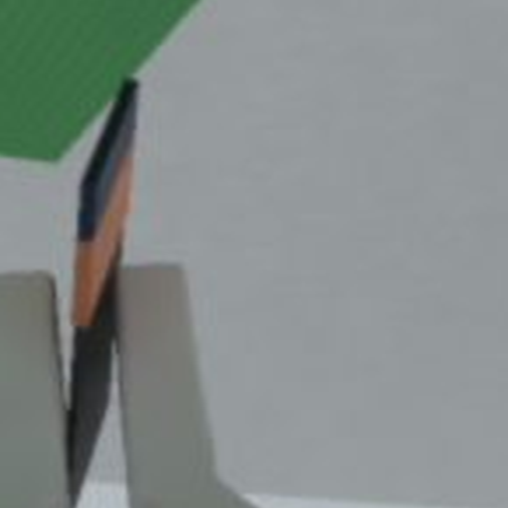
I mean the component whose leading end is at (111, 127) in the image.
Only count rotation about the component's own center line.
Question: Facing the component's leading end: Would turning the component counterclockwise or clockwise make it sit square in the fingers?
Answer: counterclockwise
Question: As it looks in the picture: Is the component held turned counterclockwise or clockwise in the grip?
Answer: clockwise
